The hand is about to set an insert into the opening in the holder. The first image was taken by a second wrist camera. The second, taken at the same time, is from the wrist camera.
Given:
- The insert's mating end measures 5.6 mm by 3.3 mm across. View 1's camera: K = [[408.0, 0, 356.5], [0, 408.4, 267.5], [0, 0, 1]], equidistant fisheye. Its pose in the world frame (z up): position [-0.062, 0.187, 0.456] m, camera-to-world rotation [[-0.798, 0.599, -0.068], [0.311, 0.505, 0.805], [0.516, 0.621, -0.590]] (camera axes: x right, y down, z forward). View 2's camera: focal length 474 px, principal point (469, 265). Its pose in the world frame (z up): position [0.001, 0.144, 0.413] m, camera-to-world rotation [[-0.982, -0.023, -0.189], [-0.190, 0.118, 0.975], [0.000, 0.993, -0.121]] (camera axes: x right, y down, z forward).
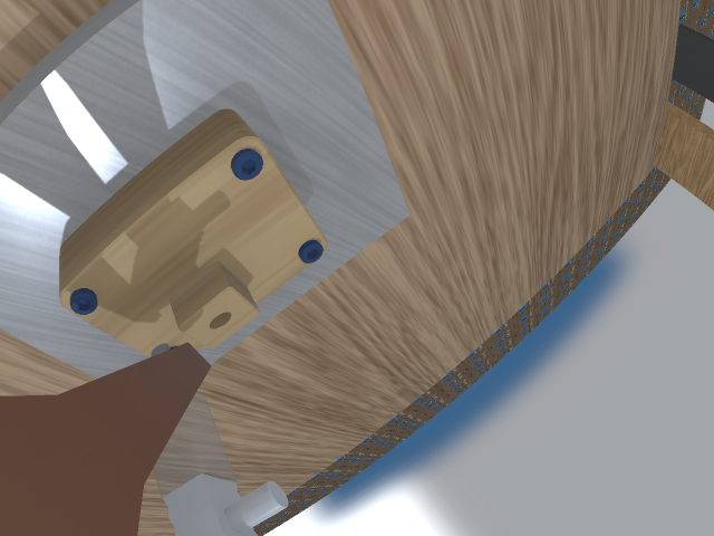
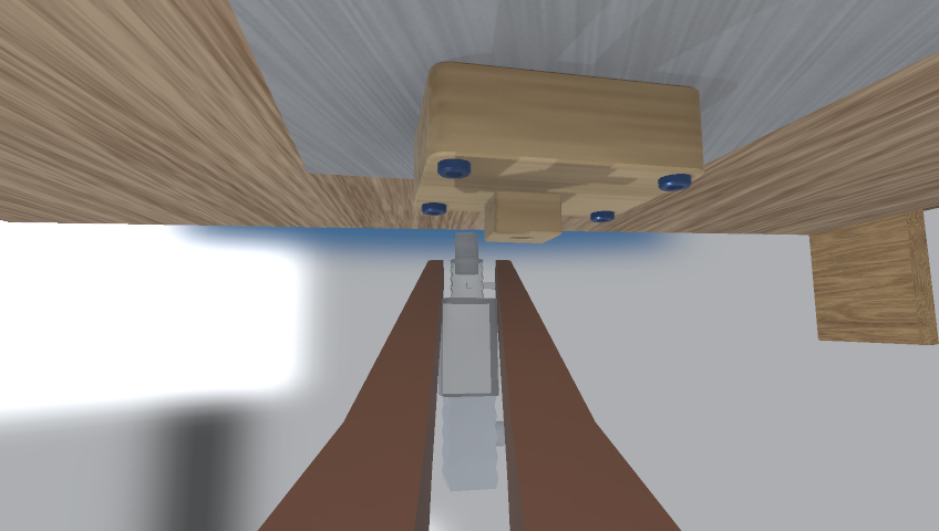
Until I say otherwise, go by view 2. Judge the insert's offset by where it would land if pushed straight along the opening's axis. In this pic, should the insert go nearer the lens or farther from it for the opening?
Farther

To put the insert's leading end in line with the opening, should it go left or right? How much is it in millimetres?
Right, 13.6 mm

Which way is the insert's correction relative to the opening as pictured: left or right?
Right

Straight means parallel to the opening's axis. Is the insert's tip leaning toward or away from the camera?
It's leaning away from the camera.

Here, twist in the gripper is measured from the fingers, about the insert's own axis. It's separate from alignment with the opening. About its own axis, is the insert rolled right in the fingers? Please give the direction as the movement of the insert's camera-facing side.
Yes

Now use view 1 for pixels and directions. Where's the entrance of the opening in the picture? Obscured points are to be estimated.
(220, 321)

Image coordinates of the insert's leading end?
(159, 350)

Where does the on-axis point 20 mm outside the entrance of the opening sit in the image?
(251, 387)

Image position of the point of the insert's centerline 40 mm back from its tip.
(205, 505)

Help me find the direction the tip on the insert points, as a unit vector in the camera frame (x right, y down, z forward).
[-0.48, -0.58, 0.66]

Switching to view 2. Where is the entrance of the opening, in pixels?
(521, 238)

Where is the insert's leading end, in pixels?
(466, 234)

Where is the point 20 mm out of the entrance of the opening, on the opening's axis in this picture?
(522, 316)

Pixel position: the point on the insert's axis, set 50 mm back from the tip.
(468, 457)

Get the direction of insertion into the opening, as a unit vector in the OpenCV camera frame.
[0.00, -0.99, 0.12]

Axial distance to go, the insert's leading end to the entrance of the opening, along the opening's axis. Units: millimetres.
0.6 mm

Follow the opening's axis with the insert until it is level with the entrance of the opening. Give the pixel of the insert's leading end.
(466, 231)

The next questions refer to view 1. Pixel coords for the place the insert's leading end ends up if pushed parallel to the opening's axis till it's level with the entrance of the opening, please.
(159, 348)

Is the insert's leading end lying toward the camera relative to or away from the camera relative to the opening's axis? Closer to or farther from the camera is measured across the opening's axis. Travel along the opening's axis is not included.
Away

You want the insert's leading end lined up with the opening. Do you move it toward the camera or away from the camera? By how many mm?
Toward, 1.8 mm
